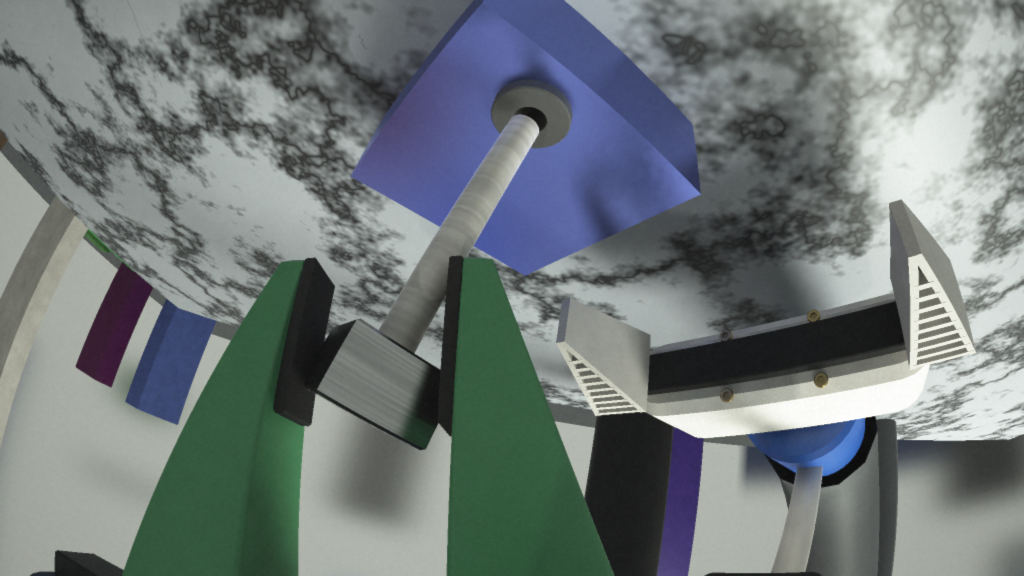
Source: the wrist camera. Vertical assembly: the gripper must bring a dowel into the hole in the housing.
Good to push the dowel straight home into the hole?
Not yet. Swing the dowel's back end 12.1° right and 3.0° toward the camera, pivoting on its tip. Move the dowel 0.9 mm right and 3.8 mm away from the camera. Then push it straight in.
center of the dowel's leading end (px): (524, 127)
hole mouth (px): (530, 119)
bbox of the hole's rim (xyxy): [513, 106, 546, 132]
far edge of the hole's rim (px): (526, 131)
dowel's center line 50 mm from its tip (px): (411, 314)
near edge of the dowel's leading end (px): (526, 116)
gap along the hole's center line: 7.6 mm
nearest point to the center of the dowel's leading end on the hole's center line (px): (524, 140)
